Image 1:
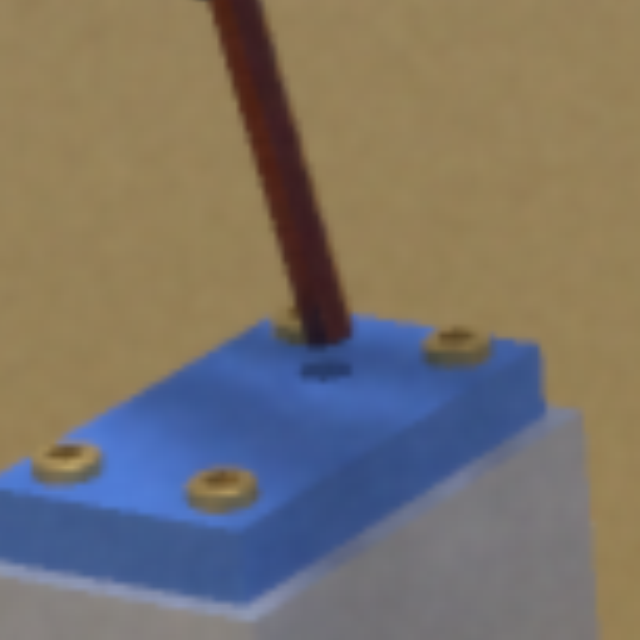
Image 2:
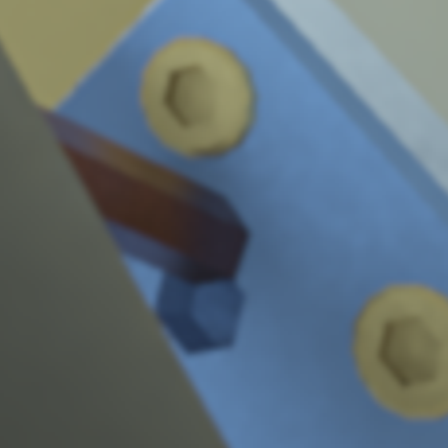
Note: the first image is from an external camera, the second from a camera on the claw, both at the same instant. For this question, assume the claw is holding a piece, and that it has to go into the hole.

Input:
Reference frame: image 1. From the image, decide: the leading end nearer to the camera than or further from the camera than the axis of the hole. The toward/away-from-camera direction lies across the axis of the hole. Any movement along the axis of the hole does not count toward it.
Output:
Further

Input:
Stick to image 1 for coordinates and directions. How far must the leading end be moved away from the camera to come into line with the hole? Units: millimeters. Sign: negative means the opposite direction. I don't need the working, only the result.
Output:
-3.4

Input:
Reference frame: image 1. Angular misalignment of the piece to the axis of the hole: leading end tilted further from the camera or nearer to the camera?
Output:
Nearer

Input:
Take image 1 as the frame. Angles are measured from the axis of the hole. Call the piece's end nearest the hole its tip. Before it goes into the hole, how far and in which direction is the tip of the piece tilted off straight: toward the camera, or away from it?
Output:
8.8° toward the camera

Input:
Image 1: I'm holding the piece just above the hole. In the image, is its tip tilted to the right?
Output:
Yes

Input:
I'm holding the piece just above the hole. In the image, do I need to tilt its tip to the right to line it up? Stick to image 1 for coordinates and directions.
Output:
No
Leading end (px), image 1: (332, 340)
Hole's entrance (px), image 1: (325, 370)
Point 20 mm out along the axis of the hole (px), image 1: (309, 163)
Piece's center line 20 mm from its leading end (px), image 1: (273, 133)
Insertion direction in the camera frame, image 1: [0.05, 0.94, 0.33]
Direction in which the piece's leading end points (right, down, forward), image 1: [0.26, 0.95, 0.19]
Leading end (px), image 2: (213, 242)
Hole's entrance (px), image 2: (198, 304)
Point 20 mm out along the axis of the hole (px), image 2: (54, 303)
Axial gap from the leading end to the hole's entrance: 1.6 mm
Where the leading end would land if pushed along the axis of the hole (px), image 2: (223, 242)
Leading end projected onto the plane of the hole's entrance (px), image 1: (334, 356)
